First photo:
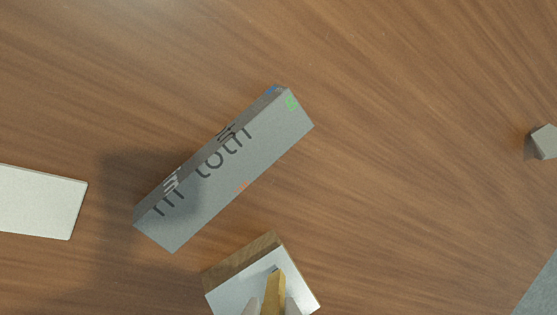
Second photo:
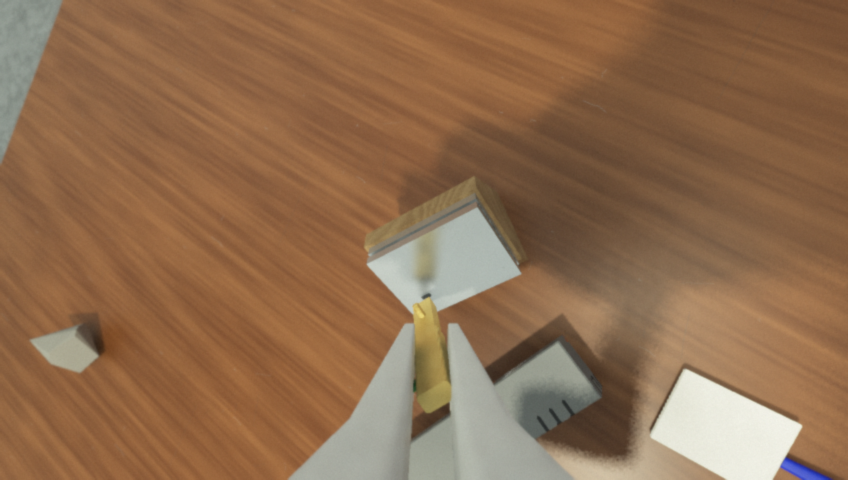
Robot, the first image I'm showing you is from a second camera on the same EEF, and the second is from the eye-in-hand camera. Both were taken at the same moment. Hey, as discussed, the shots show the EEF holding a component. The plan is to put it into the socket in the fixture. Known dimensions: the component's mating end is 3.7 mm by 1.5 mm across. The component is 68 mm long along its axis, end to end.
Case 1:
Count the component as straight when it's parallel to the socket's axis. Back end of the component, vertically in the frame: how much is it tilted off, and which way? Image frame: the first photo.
23°, down
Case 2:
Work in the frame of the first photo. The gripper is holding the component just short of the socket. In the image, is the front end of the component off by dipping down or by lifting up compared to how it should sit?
up
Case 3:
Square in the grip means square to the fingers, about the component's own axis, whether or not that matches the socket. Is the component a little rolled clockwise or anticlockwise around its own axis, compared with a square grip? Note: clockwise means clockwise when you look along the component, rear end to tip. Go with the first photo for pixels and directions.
Anticlockwise
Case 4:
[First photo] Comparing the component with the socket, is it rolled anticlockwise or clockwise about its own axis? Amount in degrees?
Unclear from this view: somewhere between 18 degrees clockwise and 14 degrees anticlockwise. I'd look again from closer, or from another side.
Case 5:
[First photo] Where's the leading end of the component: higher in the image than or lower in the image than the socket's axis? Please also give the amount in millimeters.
0.2 mm higher
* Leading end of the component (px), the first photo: (277, 271)
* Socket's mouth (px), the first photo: (275, 271)
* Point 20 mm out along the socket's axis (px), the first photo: (275, 271)
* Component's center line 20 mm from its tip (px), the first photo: (275, 289)
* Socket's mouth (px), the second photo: (426, 296)
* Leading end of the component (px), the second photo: (423, 301)
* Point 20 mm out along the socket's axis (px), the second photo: (426, 333)
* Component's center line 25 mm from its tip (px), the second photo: (427, 327)
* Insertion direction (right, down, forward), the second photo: [-0.01, -0.61, 0.79]
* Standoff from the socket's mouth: 2.6 mm
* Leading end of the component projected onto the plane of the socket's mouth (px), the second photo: (423, 296)
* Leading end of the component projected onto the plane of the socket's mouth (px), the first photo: (277, 271)
